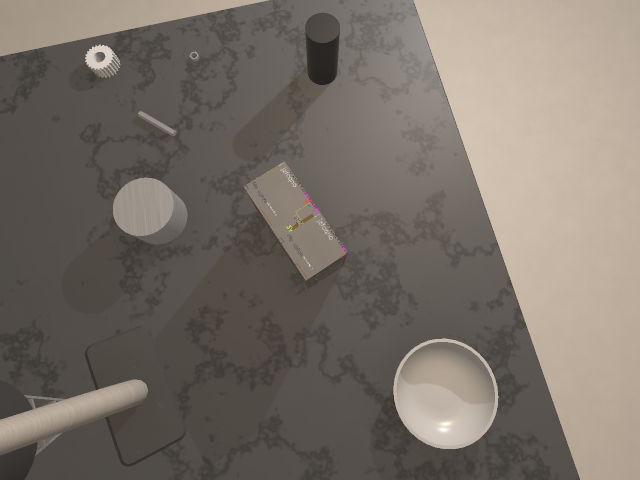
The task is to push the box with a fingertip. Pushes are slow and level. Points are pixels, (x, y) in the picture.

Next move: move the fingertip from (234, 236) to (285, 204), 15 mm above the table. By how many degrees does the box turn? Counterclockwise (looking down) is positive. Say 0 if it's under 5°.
-36
